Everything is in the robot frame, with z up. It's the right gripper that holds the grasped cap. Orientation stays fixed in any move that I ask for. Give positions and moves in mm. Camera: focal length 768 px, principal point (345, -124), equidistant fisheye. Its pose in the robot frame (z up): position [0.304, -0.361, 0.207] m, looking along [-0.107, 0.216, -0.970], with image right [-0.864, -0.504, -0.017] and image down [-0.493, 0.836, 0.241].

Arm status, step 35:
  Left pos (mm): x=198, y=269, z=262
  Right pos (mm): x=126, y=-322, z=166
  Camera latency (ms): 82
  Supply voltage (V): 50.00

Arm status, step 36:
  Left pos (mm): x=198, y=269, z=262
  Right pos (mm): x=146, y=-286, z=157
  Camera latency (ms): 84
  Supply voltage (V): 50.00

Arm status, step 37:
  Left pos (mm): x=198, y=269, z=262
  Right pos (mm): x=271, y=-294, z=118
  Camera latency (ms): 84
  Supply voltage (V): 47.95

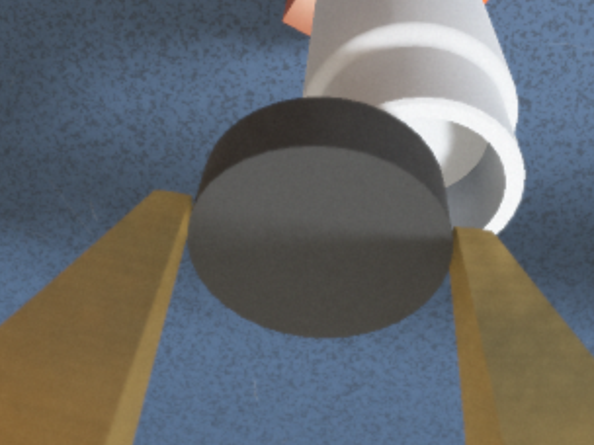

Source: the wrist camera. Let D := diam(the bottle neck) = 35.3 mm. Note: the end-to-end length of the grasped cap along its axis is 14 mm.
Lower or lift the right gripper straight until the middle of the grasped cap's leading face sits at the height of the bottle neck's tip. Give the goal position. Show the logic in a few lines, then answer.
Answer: Now at x=271, y=-294, z=118
Move by x=0, y=0, z=-3
x: 271 + 0 = 271
y: -294 + 0 = -294
z: 118 - 3 = 115
So: x=271, y=-294, z=115
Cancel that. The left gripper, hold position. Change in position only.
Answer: x=0, y=0, z=0
